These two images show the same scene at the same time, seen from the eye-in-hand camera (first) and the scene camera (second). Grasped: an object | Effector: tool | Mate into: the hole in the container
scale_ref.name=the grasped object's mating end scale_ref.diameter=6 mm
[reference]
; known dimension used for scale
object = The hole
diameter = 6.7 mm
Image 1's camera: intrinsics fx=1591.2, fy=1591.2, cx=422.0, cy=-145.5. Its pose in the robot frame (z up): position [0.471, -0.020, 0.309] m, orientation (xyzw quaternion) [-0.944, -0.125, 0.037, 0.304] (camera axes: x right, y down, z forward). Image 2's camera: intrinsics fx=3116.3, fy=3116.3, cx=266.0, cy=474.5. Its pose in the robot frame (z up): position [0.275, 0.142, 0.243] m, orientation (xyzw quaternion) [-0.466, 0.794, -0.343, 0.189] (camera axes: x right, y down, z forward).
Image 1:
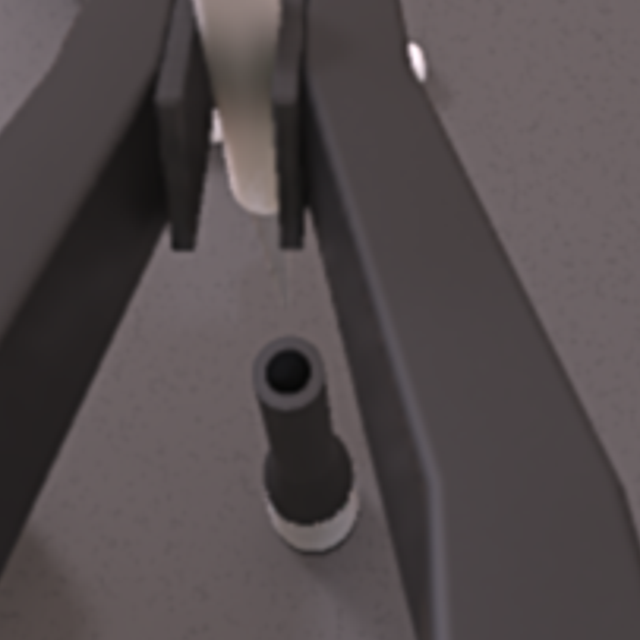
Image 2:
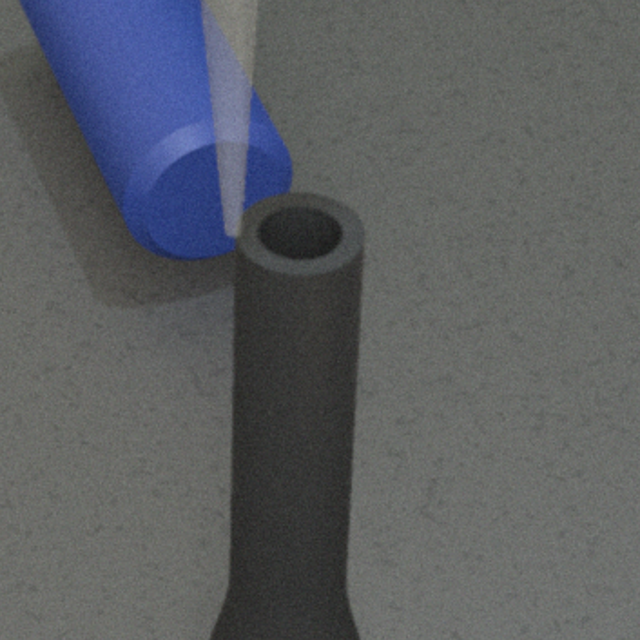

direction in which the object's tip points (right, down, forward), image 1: [0.00, 0.61, 0.79]
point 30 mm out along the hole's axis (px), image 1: [273, 294]
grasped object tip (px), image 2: [233, 231]
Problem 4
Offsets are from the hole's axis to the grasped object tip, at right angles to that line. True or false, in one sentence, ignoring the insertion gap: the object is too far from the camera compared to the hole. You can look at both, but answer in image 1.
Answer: True, it is too far from the camera.
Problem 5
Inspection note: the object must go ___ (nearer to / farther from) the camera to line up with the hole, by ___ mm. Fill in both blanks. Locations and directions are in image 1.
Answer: Nearer to, 7.5 mm
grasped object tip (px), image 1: [286, 306]
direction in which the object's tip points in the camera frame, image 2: [0.01, 0.70, 0.71]
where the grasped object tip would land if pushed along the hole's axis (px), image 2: [232, 278]
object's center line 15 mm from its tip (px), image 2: [230, 75]
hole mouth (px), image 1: [288, 372]
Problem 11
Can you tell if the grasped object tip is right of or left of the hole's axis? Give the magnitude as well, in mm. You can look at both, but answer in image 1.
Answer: right, 1.5 mm
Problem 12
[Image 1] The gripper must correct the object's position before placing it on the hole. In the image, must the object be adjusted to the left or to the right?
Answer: To the left
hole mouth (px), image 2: [300, 232]
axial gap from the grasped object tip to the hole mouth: 4.6 mm
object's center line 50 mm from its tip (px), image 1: [259, 136]
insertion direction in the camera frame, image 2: [-0.02, 0.72, 0.69]
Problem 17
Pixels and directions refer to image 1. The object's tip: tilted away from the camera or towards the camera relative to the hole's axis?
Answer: towards
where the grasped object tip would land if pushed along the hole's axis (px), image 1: [288, 317]
